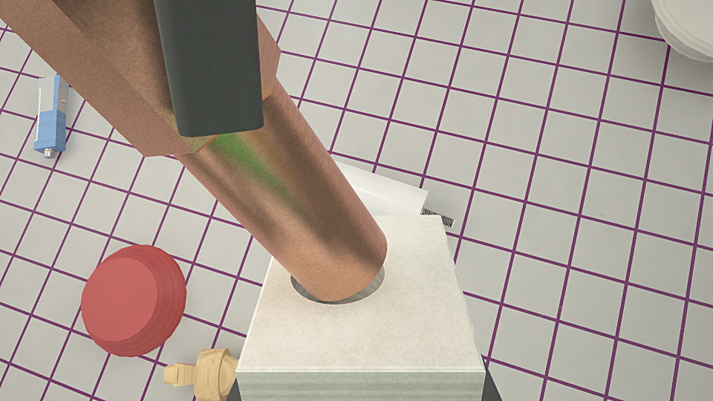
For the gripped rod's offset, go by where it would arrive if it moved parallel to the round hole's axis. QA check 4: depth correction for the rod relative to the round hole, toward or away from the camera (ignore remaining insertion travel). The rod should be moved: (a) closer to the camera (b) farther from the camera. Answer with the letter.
b

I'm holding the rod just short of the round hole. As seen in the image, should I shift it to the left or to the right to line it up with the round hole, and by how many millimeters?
To the left, 1.5 mm

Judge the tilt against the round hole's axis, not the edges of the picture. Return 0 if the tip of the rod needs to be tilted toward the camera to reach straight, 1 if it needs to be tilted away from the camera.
0

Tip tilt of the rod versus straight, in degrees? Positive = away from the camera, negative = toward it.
+12°

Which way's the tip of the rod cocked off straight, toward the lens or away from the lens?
Away

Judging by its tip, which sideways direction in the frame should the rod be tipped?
Left

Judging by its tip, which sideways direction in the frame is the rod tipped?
Right

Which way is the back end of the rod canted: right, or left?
It's canted left.
